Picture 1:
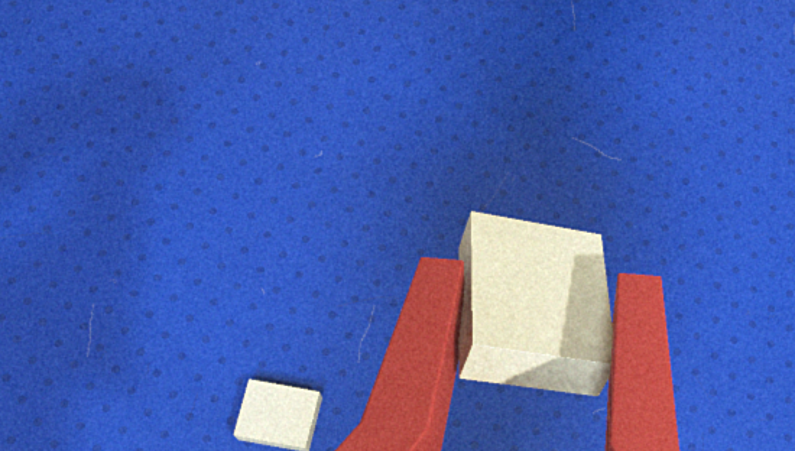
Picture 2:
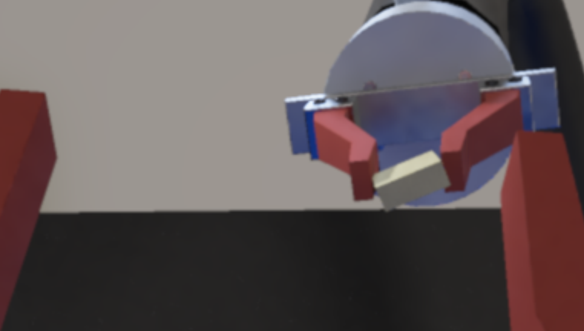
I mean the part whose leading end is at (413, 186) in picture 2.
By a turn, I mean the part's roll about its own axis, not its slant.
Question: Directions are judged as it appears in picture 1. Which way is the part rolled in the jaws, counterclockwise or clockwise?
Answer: clockwise
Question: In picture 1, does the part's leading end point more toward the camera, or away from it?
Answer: away
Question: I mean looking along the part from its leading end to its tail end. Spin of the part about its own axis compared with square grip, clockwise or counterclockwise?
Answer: counterclockwise
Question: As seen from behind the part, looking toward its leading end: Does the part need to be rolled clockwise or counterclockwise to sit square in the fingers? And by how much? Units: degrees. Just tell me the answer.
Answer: 16° counterclockwise
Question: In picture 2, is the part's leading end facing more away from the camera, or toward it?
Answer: toward
